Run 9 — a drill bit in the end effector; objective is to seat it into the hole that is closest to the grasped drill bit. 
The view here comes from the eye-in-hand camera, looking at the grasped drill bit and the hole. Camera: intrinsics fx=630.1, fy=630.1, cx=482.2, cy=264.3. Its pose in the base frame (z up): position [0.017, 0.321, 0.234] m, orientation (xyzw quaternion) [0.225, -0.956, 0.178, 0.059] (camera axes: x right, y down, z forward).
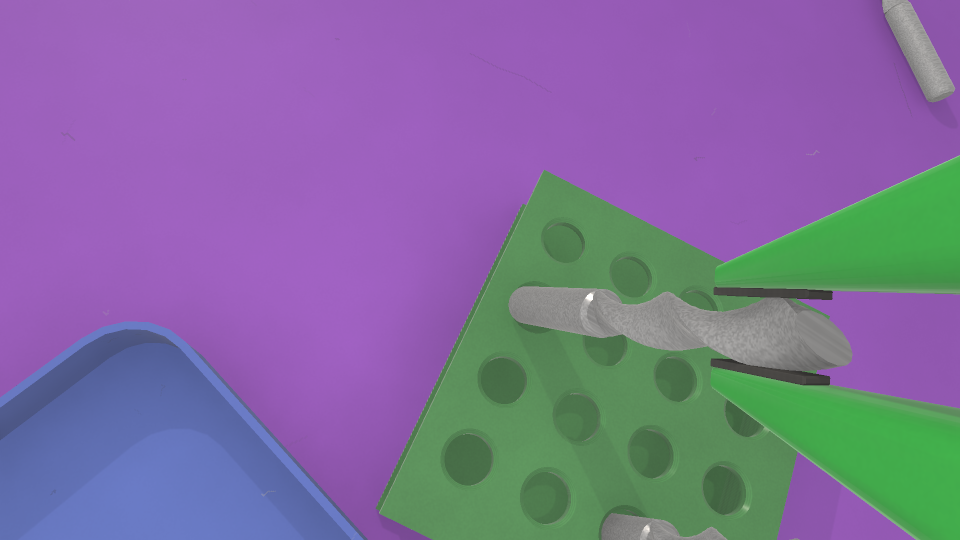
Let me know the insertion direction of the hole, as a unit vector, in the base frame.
[0.00, 0.00, -1.00]

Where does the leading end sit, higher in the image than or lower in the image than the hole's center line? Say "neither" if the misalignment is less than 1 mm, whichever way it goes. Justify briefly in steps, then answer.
Leading end at (524, 304), hole at (536, 306)
Gap along the axis ≈ 1.7 mm
Pushed straight in, it lands at (523, 306)
Its miss has a component of 0.2 px toward the top of the picture
Scale that way ≈ 2.88 px/mm
Offset = 0.2 / 2.88 = 0.1 mm
Answer: neither

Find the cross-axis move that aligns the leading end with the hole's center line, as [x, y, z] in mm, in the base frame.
[-4.3, -1.9, 0.0]

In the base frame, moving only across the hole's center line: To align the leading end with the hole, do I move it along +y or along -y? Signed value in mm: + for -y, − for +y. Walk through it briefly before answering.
Move right ≈ 4.6 mm, along [-0.91, -0.42, 0.00]
Move toward the bottom of the picture ≈ 0.1 mm, along [-0.42, 0.91, 0.00]
y: 4.6 × -0.42 + 0.1 × 0.91 = -1.8 mm
Answer: 1.8

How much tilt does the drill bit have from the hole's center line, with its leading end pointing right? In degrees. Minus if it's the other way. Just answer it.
-7

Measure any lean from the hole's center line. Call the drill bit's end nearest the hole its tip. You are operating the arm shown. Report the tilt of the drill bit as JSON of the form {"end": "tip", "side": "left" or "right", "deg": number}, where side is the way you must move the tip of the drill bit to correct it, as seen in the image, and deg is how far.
{"end": "tip", "side": "right", "deg": 7}

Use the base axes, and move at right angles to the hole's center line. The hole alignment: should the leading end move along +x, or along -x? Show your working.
Move right ≈ 4.6 mm, along [-0.91, -0.42, 0.00]
Move toward the bottom of the picture ≈ 0.1 mm, along [-0.42, 0.91, 0.00]
x: 4.6 × -0.91 + 0.1 × -0.42 = -4.2 mm
Answer: -x

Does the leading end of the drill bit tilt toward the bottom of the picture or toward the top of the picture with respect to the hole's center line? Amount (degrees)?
17 degrees up

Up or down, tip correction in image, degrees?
Down 17°
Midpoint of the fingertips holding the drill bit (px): (723, 327)
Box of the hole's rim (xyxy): [514, 285, 558, 329]
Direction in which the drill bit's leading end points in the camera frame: [-0.30, 0.02, 0.95]
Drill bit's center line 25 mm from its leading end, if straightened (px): (546, 283)
